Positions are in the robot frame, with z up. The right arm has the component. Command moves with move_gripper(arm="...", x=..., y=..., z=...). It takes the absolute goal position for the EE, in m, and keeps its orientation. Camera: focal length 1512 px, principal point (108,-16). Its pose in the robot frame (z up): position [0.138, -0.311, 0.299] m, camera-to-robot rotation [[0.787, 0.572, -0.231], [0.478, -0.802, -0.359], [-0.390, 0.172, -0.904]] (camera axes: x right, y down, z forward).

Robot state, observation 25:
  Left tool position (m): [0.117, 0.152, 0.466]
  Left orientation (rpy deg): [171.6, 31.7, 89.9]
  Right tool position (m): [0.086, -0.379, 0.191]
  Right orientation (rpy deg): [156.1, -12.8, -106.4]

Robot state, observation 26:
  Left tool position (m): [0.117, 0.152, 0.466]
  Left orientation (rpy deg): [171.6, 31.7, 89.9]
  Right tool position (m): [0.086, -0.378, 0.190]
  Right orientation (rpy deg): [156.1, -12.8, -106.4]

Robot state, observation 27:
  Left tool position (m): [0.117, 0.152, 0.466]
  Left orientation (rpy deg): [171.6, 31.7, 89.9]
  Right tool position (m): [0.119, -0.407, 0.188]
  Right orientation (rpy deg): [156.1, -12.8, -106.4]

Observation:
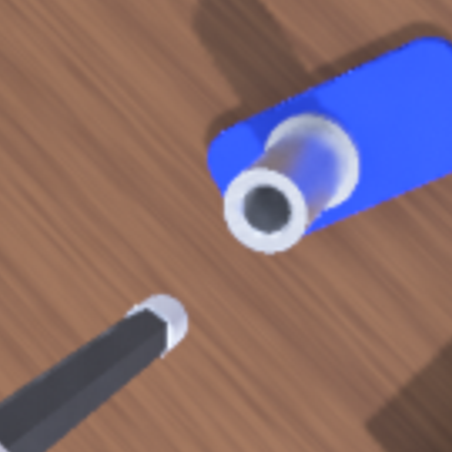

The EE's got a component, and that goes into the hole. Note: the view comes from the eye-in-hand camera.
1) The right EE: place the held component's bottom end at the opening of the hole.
move_gripper(arm="right", x=0.118, y=-0.411, z=0.127)
